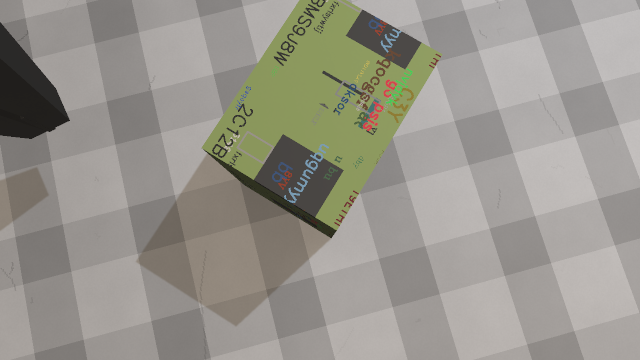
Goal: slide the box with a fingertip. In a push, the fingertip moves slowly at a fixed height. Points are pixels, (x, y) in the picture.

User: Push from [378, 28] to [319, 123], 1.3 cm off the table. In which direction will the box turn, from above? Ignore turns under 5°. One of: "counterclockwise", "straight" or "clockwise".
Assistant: counterclockwise
